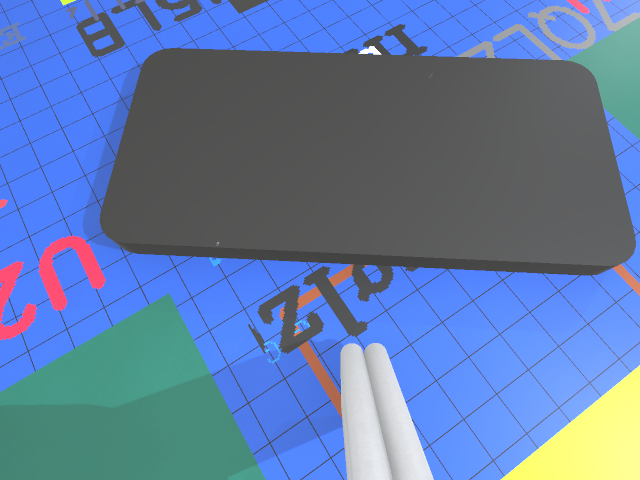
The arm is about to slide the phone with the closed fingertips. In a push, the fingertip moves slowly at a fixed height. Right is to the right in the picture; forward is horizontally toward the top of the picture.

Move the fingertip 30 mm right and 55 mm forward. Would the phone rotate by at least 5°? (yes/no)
yes

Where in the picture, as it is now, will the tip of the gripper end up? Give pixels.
(452, 191)

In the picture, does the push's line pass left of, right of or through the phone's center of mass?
Right of it

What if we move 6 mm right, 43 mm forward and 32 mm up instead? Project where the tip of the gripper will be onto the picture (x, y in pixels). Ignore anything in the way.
(392, 173)

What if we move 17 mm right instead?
(426, 377)
